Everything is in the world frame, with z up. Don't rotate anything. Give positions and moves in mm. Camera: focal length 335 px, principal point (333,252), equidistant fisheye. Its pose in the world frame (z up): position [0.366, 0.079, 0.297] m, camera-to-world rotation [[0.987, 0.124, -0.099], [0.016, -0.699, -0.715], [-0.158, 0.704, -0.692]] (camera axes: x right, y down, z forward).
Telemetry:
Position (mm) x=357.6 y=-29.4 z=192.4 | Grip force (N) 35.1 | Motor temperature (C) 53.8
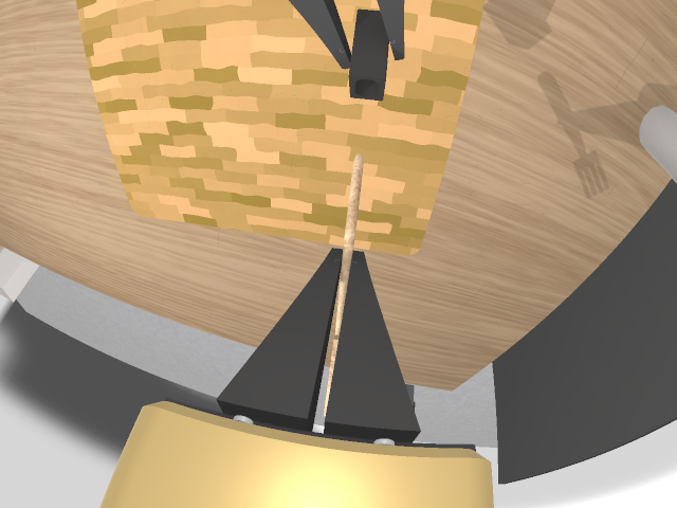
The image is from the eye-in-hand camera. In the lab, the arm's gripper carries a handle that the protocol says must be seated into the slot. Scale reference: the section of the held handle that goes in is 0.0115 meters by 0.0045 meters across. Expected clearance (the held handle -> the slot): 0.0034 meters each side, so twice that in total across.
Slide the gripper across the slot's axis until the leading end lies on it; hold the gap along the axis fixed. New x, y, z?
x=357.9 y=-24.7 z=197.1
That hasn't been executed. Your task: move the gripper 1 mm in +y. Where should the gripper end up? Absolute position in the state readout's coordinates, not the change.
x=357.6 y=-28.4 z=192.4
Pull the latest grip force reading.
35.1 N
